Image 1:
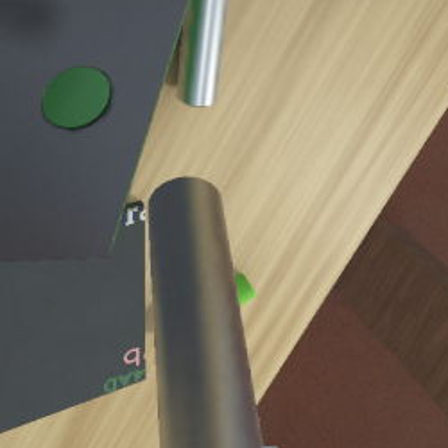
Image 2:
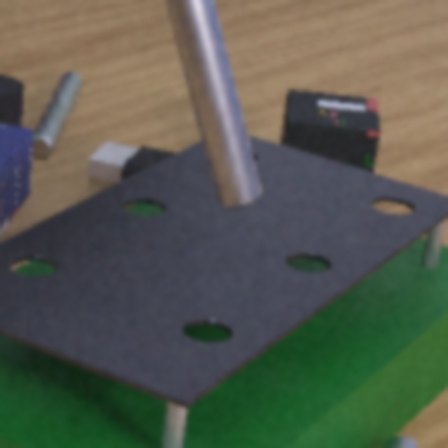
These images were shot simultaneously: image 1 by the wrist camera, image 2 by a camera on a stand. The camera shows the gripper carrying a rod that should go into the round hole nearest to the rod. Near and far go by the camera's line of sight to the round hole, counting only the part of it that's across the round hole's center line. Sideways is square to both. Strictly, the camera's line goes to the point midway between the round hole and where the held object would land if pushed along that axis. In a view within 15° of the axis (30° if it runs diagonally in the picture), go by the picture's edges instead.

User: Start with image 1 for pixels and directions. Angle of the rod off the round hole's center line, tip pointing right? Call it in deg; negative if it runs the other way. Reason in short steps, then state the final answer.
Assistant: Tip at (184, 200)
30 mm back along its center line: (202, 368)
If it were straight, that would be at (291, 338)
The difference has a component of 88.7 px left
At about 8.71 px/mm, that's 88.7 / 8.71 = 10.2 mm
Its rear end leans asin(10.2 / 30) = 20° that way, so its tip points right
=> 20
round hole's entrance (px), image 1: (78, 100)
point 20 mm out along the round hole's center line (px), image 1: (120, 158)
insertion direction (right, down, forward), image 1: [-0.50, -0.47, 0.73]
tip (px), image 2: (241, 201)
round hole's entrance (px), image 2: (207, 330)
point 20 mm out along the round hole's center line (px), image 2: (216, 257)
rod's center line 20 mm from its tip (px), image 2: (221, 122)
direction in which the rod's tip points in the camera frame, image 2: [0.29, 0.82, 0.49]
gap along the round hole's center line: 35.2 mm
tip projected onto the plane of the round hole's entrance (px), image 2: (223, 332)
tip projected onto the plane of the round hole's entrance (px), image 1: (101, 92)
